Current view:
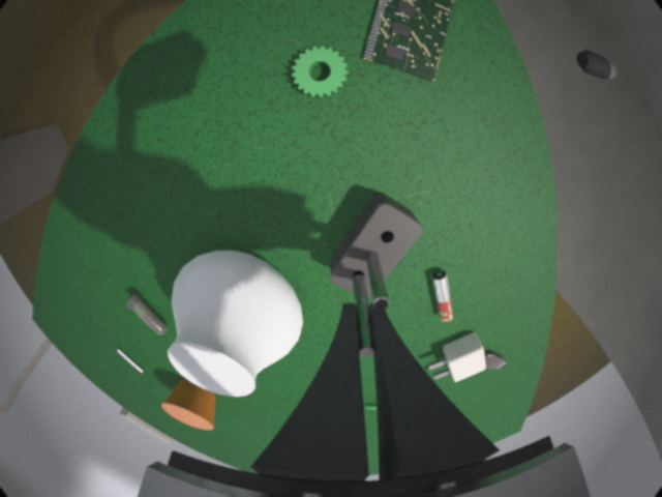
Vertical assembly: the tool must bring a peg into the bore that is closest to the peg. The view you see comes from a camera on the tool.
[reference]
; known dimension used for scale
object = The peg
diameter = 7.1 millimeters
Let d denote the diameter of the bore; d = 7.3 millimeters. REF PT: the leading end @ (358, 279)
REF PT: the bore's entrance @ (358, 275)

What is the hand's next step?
It's lined up and straight, so slide it straight in.
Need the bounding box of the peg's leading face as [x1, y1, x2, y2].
[353, 275, 364, 283]
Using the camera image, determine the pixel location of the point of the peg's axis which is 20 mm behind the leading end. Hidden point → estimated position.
(361, 304)
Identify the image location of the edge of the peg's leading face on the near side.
(358, 275)
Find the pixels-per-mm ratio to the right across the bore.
1.8
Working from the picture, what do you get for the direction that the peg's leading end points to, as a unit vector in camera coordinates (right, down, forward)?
[0.02, -0.51, 0.86]
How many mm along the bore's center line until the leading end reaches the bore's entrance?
3.7 mm
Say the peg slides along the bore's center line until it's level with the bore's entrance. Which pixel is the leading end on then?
(358, 275)
